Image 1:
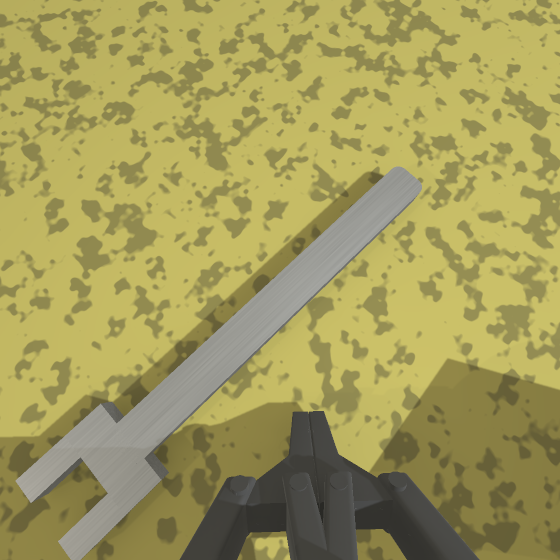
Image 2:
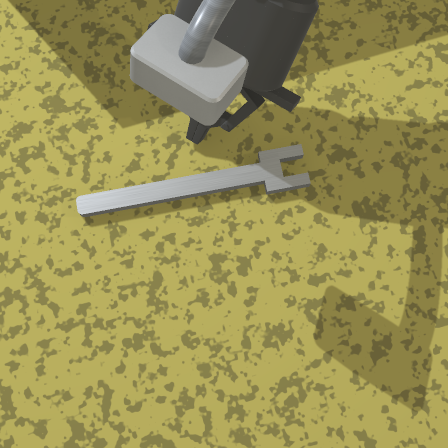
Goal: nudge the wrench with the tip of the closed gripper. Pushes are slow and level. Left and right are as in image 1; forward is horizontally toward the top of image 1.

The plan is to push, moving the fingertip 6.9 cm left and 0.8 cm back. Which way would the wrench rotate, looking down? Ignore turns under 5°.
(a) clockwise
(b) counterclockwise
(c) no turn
a
